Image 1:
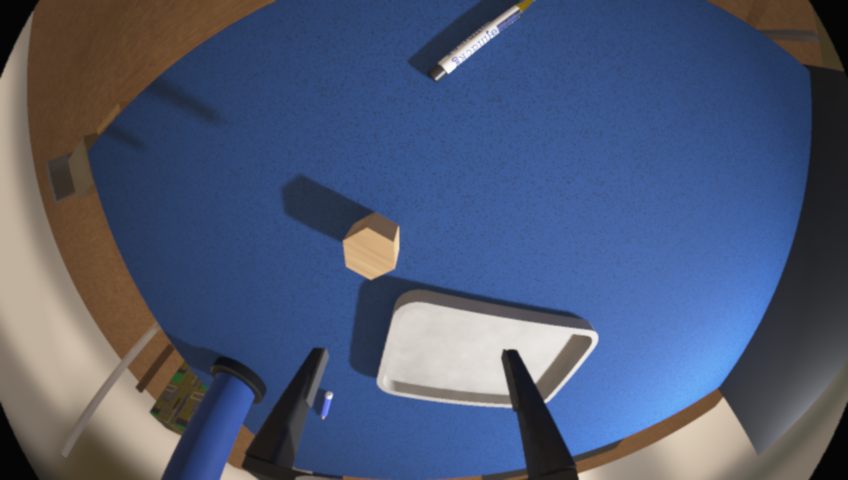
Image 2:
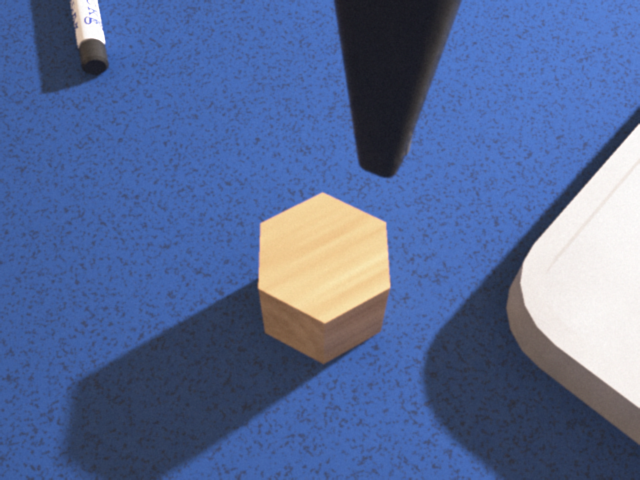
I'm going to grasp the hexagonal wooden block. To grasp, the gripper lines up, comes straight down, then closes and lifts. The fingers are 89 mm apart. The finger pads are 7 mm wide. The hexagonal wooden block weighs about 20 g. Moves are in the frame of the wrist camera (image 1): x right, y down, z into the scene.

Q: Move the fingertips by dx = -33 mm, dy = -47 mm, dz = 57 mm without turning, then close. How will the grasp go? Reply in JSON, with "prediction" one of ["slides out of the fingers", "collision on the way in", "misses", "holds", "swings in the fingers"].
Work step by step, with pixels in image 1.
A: Open fingertips: [308, 255] and [432, 255]
Their height above the table: 33 mm
Way in: clear.
Between the pads: nothing. They close 2 mm short of it.
Answer: {"prediction": "misses"}
